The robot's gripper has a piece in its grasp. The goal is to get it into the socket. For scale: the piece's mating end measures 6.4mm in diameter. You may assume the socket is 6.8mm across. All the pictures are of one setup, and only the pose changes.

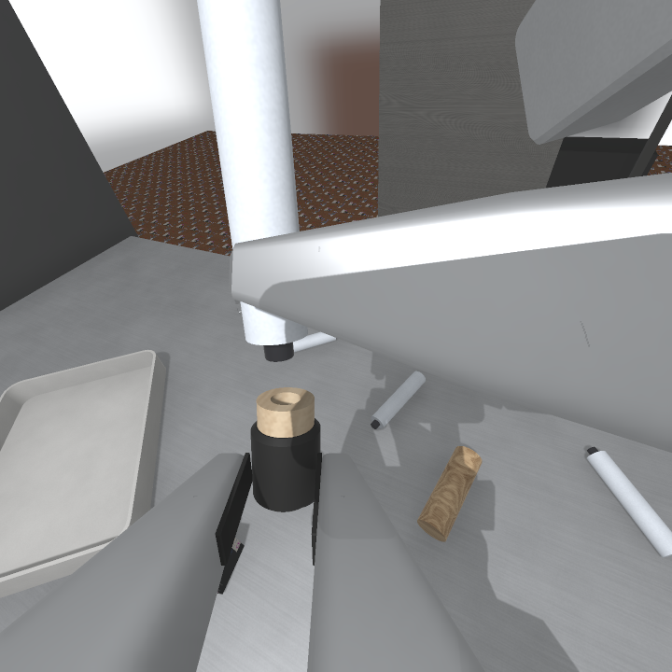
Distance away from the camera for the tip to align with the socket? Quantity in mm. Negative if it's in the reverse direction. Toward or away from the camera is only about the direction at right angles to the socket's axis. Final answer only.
-1

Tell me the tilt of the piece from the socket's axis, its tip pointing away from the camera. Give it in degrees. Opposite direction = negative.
3

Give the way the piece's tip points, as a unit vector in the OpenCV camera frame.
[0.06, 0.95, 0.29]

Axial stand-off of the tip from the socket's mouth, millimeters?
9 mm

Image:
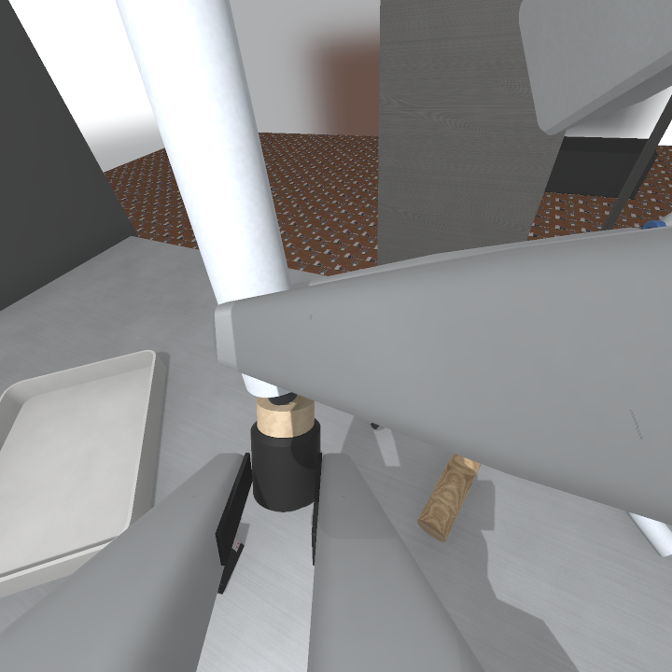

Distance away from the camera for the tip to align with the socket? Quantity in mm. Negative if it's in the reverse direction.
3

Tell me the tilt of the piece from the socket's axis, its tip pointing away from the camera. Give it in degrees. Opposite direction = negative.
13

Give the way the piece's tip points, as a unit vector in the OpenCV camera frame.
[0.14, 0.88, 0.46]

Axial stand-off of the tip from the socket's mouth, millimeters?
2 mm

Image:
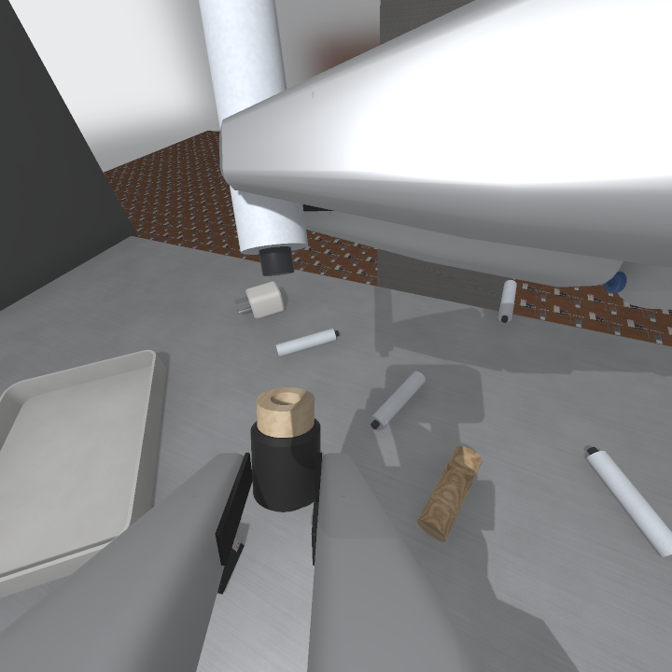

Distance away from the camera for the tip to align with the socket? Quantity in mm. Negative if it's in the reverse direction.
1

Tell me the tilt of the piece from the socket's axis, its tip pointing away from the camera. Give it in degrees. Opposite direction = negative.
-6

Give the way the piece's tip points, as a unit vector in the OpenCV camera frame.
[0.13, 0.98, 0.15]

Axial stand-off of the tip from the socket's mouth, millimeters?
27 mm

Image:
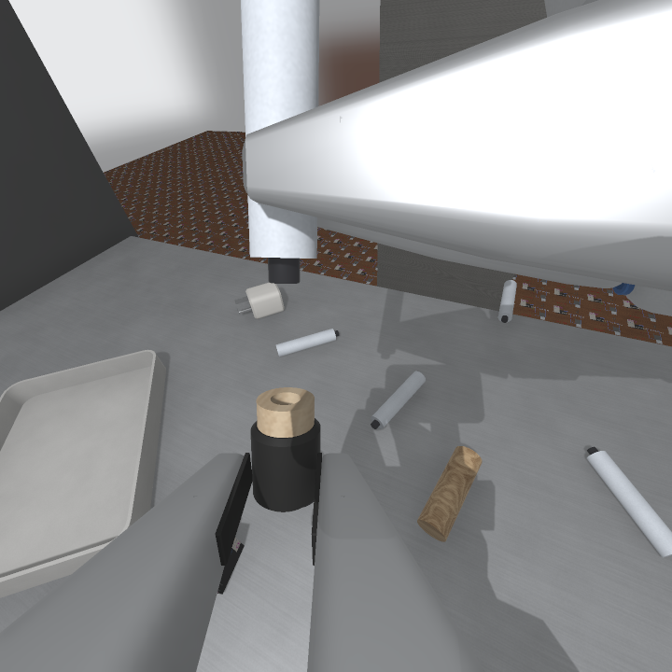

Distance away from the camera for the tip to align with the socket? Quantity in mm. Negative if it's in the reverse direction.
0

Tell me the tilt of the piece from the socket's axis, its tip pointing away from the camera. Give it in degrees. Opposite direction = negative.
0

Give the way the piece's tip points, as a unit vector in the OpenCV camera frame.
[-0.02, 0.97, 0.23]

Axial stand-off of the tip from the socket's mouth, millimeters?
26 mm

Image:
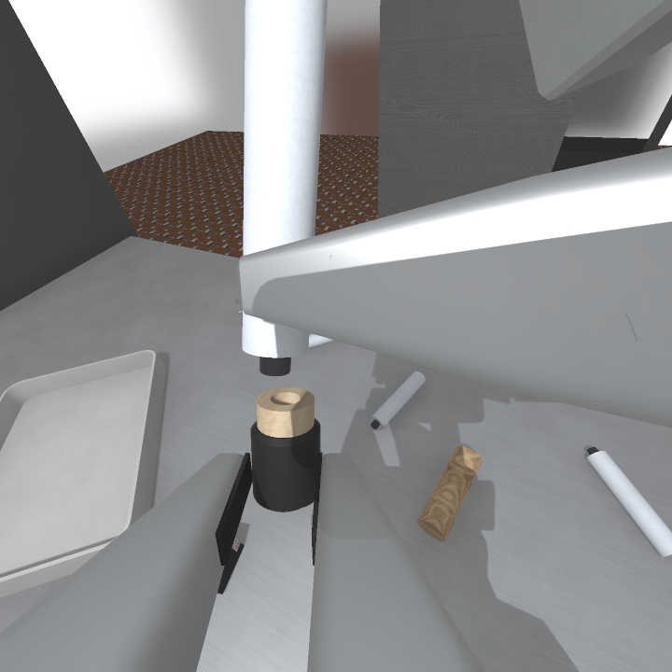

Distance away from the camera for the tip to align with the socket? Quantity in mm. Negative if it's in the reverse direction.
3

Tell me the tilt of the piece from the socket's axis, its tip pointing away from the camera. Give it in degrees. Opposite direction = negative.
0

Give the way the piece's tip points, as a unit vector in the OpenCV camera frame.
[-0.07, 0.97, 0.22]

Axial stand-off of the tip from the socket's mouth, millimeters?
8 mm

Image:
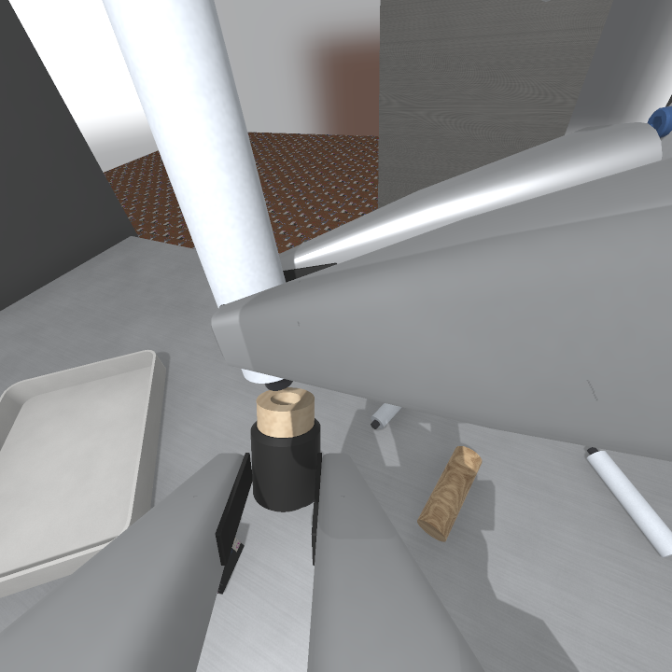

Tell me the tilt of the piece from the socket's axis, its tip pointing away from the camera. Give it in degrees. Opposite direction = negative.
14

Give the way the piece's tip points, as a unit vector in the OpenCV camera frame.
[0.16, 0.86, 0.49]

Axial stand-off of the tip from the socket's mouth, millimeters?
4 mm

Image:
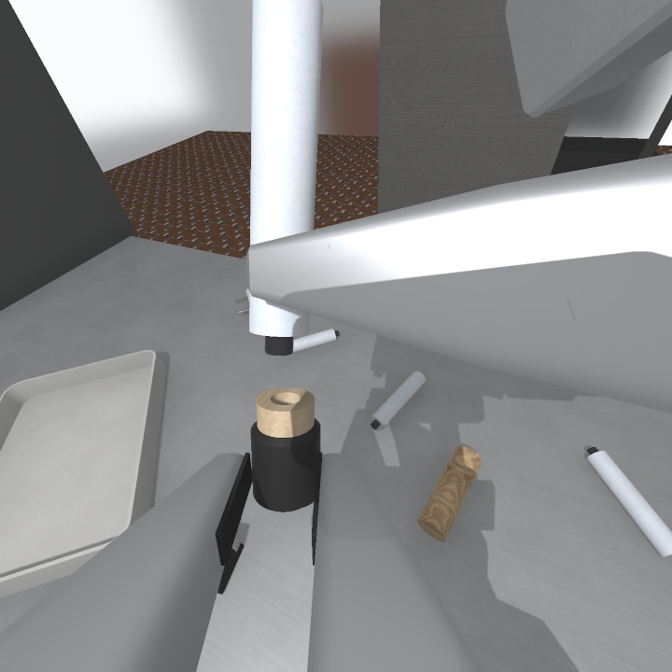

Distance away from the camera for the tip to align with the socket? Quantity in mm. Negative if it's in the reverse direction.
-4

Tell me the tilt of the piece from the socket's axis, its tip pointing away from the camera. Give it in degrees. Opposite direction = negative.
-2

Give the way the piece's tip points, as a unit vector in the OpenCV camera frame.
[-0.06, 0.98, 0.18]

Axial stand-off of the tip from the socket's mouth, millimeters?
9 mm

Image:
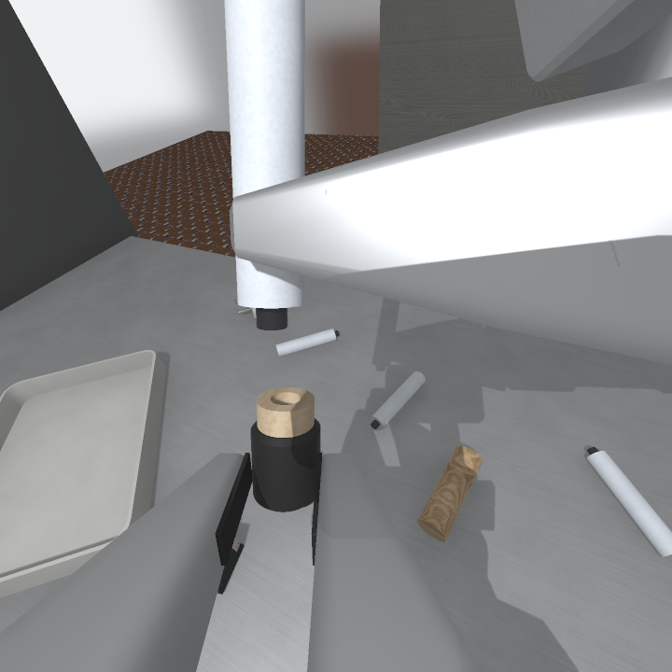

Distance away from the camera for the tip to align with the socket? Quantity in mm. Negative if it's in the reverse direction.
1

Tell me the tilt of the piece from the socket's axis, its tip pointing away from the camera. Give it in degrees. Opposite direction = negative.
0

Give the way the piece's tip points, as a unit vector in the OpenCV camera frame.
[-0.02, 0.97, 0.23]

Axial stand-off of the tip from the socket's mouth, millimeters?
16 mm
